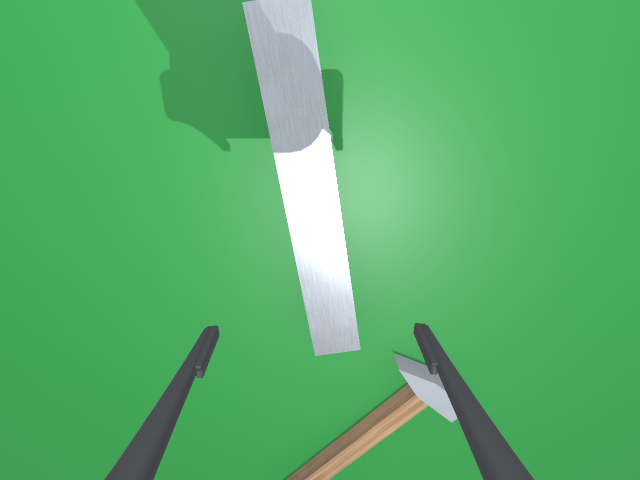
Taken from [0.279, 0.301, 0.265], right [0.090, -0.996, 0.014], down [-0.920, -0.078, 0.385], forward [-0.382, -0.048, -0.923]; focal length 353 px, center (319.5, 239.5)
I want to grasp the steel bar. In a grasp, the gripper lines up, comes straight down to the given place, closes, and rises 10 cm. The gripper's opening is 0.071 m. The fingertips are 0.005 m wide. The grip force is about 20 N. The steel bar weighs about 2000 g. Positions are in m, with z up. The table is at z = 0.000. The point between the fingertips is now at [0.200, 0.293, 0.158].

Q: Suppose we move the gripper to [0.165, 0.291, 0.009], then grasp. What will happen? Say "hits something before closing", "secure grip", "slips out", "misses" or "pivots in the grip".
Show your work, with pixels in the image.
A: Open fingertips: [269, 249] and [359, 248]
Their height above the table: 0.009 m
Way in: clear.
The fingers overlap it by 0.015 m from their tips.
Width at the pads: 0.039 m
Once gripped, the pads press on it about 5° from head-on.
Weight: about 2000 g
Center of mass: [313, 204], 0.038 m horizontally from the middle of where it's gripped
That's more twist than the pads can resist.
Answer: pivots in the grip

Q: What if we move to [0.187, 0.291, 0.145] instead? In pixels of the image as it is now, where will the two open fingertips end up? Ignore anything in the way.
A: [232, 335] and [403, 333]

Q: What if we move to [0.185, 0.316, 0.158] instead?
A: [159, 359] and [347, 356]
